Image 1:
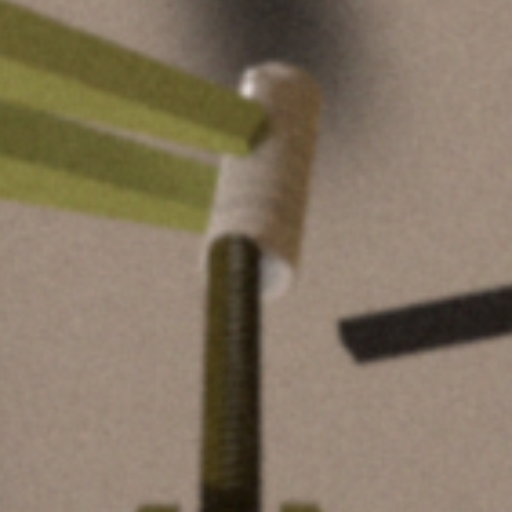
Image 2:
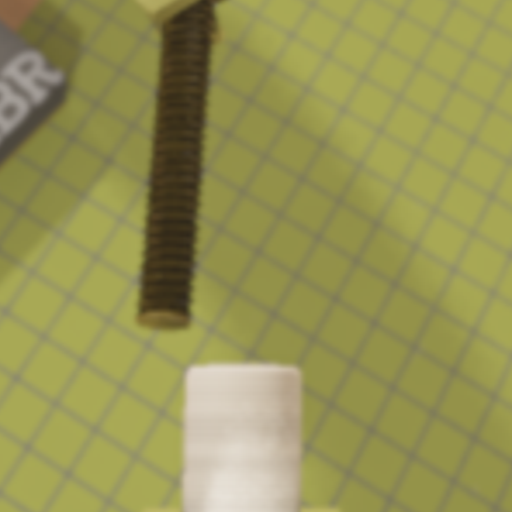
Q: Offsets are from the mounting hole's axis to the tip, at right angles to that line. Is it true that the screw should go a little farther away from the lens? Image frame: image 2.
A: No
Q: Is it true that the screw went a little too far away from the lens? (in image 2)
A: Yes
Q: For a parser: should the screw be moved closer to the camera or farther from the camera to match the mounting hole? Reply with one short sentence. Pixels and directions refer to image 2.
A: It should be moved closer to the camera.
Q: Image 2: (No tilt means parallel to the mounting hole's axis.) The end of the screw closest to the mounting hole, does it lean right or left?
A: It leans left.
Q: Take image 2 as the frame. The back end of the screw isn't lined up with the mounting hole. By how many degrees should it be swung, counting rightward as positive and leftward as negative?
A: -3°
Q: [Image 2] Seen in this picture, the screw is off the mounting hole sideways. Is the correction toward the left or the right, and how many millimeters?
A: Toward the right, 8.0 mm
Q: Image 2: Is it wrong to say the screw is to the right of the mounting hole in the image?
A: Yes
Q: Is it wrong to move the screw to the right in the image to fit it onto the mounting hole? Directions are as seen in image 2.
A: No
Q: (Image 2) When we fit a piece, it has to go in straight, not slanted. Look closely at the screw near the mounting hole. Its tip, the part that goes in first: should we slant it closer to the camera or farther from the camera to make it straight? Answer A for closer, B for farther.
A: B
